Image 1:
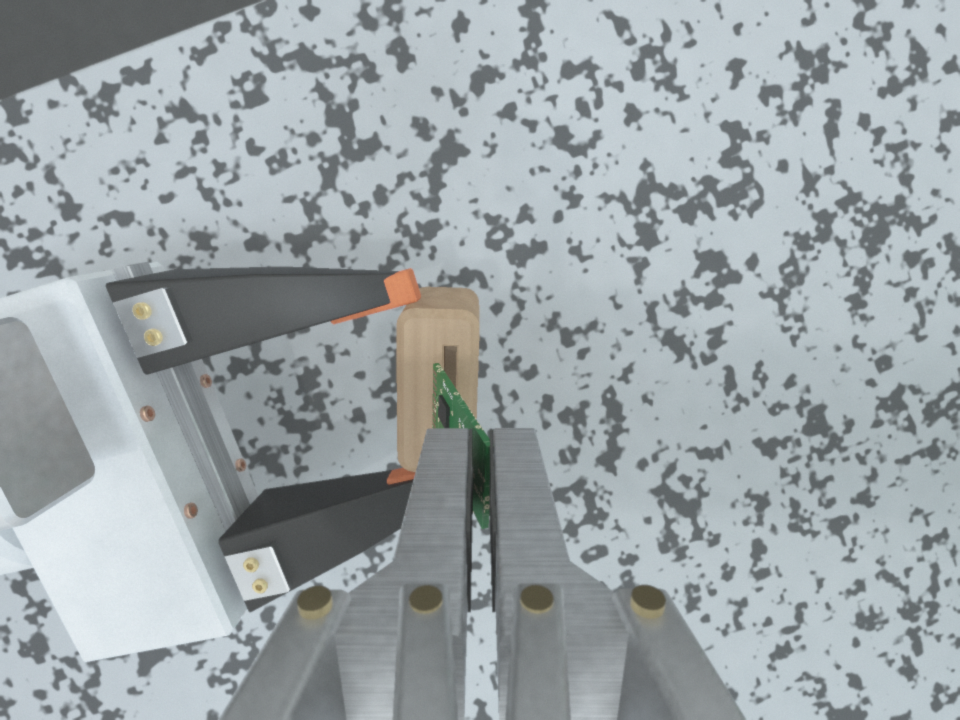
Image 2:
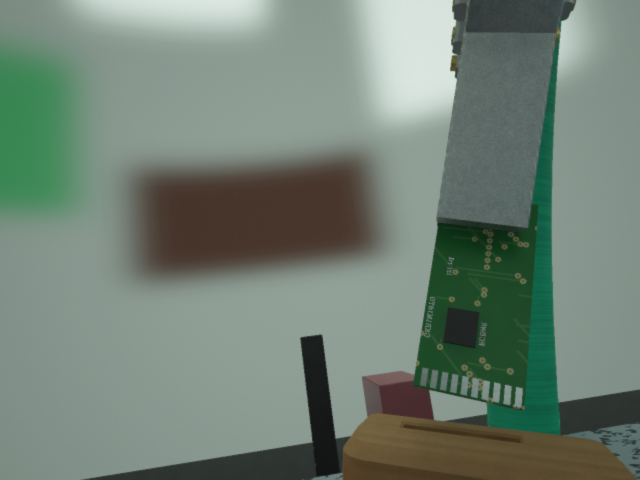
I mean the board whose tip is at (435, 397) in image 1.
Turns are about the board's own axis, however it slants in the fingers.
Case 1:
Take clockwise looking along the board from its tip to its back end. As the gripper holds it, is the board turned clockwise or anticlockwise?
Anticlockwise
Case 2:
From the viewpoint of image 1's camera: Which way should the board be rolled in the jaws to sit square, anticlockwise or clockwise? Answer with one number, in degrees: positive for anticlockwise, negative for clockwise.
3
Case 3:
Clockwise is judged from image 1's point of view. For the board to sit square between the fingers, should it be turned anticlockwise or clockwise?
Anticlockwise
